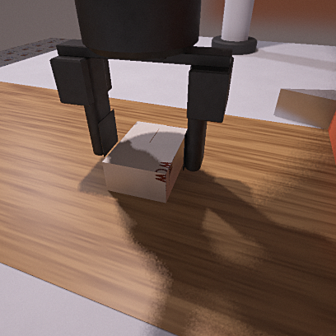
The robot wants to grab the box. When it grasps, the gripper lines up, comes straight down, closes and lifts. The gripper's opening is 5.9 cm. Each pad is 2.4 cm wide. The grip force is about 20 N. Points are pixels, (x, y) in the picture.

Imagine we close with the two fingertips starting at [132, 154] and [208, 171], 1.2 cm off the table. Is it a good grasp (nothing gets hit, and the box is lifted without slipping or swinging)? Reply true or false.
false
